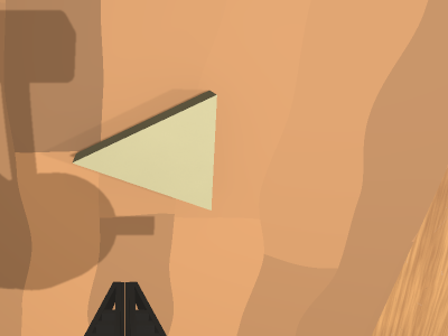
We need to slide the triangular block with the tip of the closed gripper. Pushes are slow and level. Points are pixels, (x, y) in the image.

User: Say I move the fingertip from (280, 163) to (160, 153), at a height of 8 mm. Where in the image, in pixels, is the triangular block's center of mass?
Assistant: (164, 153)

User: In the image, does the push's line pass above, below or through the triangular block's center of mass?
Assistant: Through it

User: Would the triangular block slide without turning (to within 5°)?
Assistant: Yes.
